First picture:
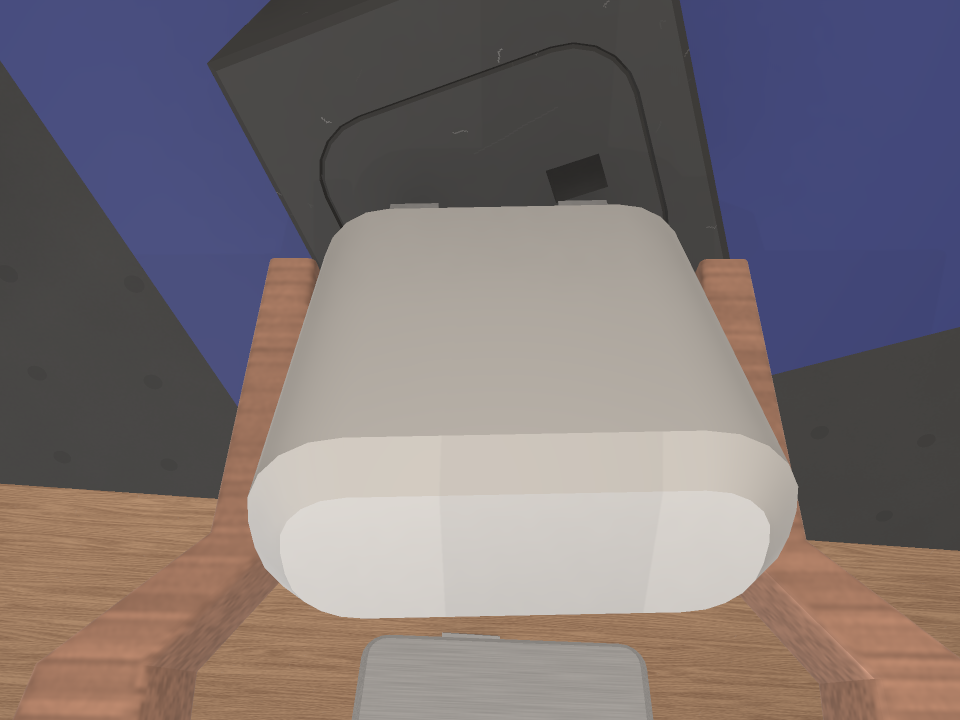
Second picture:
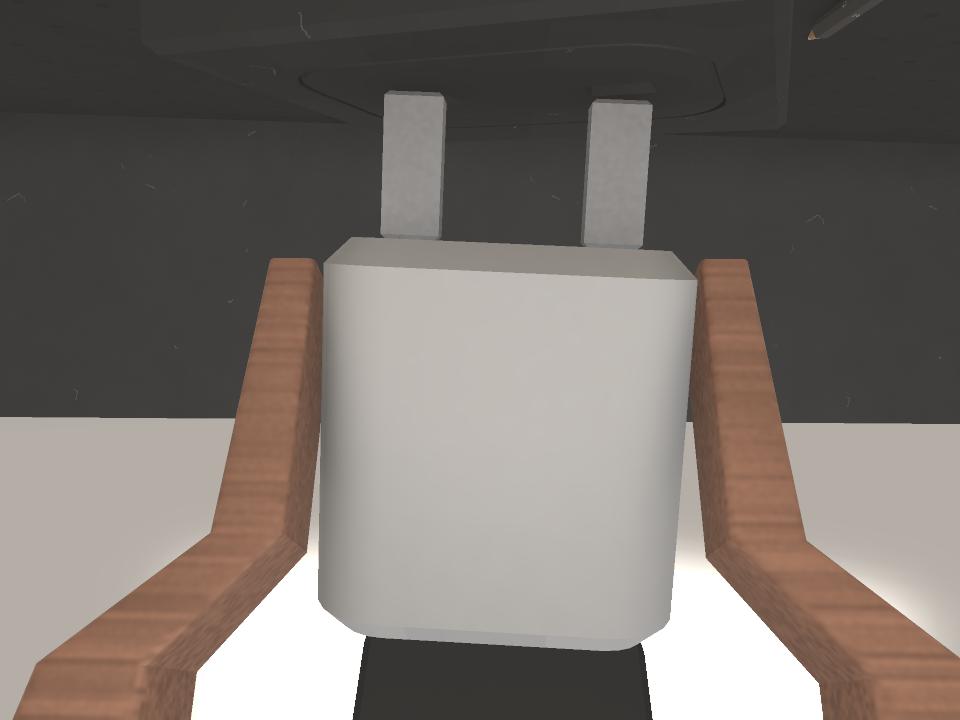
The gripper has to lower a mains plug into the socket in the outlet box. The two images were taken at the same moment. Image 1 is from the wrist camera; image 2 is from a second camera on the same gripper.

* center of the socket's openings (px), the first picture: x=496, y=204
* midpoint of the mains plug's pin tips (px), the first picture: x=498, y=214
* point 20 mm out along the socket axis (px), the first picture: x=498, y=281
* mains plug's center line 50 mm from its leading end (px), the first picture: x=517, y=470
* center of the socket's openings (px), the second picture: x=519, y=95
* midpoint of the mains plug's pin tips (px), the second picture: x=517, y=98
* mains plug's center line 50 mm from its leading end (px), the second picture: x=496, y=542
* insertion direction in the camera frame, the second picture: [0.02, -0.99, -0.11]
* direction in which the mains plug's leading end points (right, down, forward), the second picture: [0.04, -0.99, -0.14]
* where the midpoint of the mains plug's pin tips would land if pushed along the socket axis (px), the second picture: x=518, y=93
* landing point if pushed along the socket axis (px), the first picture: x=498, y=212
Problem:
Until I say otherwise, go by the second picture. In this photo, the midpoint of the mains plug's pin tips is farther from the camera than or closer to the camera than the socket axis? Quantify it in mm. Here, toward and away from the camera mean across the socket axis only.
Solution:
closer, 1.2 mm
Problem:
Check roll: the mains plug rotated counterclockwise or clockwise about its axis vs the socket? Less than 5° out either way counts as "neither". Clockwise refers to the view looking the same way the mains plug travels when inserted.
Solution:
clockwise
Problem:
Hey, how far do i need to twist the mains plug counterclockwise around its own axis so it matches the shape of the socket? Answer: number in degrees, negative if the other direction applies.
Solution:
+19
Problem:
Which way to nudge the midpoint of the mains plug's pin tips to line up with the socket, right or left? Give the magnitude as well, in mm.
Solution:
right, 0.2 mm
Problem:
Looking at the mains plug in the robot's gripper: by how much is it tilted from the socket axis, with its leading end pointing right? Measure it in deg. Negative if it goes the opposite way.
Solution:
+1
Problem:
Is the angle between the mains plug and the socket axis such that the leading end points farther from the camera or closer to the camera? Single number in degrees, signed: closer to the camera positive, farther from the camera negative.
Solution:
+1
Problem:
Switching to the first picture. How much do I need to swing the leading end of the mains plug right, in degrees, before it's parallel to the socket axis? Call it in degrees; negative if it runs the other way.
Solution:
+1
